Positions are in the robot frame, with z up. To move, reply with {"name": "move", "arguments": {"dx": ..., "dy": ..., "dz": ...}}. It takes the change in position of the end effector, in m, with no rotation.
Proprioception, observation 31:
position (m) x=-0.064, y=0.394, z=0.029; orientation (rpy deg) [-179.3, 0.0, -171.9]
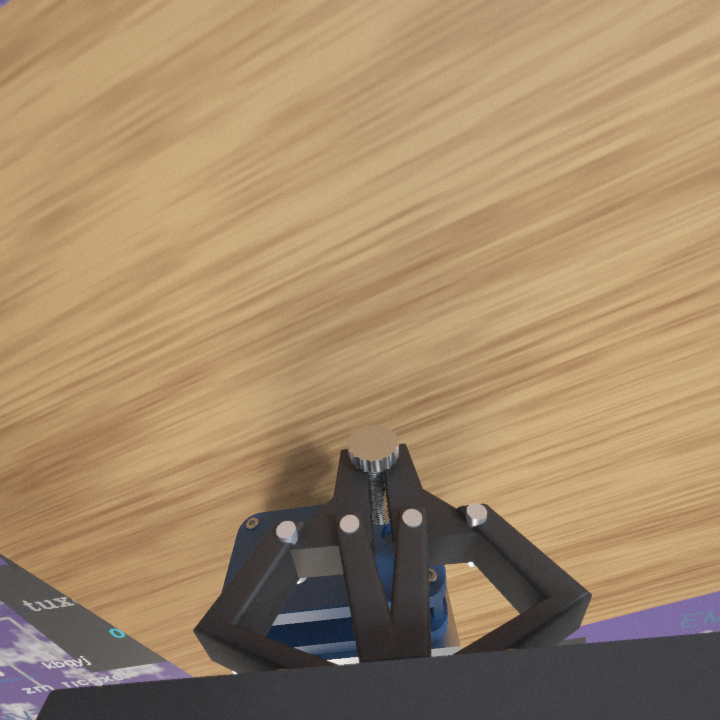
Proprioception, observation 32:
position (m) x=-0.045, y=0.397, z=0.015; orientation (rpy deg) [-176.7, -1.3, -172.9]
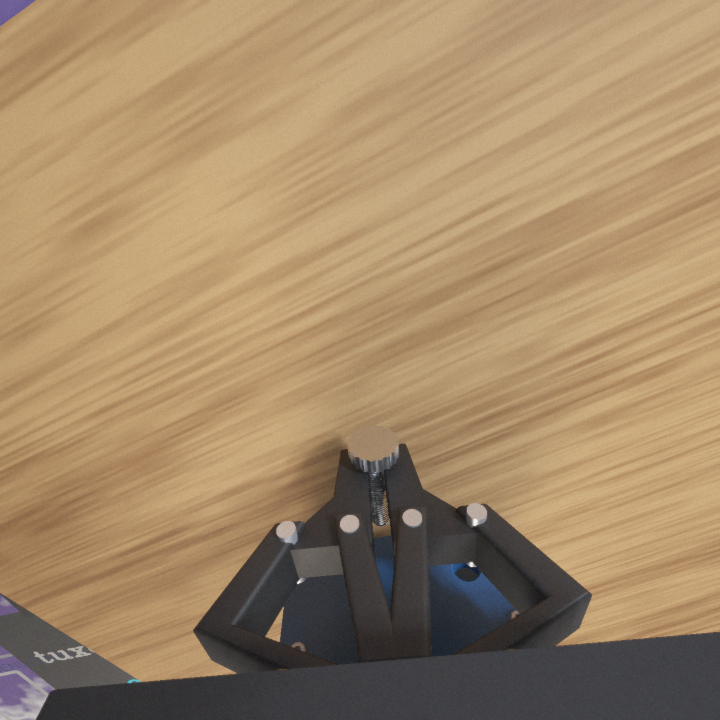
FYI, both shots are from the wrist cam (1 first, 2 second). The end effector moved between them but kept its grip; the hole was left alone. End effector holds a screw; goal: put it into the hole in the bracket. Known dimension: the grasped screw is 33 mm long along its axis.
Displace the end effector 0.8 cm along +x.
{"name": "move", "arguments": {"dx": 0.008, "dy": 0.000, "dz": 0.000}}
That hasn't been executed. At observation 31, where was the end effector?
x=-0.064, y=0.394, z=0.029
